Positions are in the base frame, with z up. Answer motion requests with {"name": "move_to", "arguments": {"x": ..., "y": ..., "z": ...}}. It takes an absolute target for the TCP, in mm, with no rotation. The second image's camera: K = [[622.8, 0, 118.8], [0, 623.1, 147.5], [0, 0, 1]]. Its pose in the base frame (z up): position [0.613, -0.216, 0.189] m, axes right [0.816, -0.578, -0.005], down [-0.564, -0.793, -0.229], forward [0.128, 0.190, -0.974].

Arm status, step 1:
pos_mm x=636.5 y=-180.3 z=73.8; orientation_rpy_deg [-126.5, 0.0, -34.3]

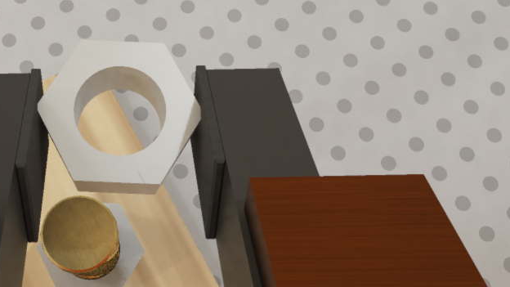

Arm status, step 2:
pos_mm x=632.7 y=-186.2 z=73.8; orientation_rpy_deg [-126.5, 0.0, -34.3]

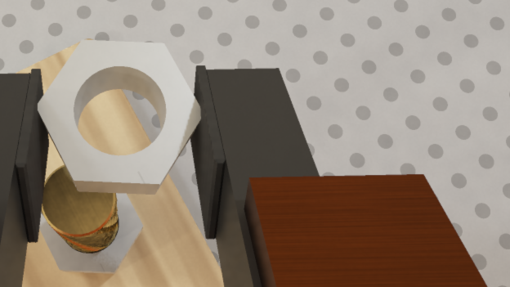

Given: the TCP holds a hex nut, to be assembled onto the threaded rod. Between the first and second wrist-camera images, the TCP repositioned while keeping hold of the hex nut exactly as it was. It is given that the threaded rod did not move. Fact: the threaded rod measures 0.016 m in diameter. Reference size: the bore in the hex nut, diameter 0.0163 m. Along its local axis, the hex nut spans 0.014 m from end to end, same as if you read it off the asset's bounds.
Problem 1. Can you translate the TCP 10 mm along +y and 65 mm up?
{"name": "move_to", "arguments": {"x": 632.7, "y": -176.2, "z": 138.8}}
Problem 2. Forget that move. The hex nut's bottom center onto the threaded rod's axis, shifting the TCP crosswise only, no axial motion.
{"name": "move_to", "arguments": {"x": 618.4, "y": -191.7, "z": 73.8}}
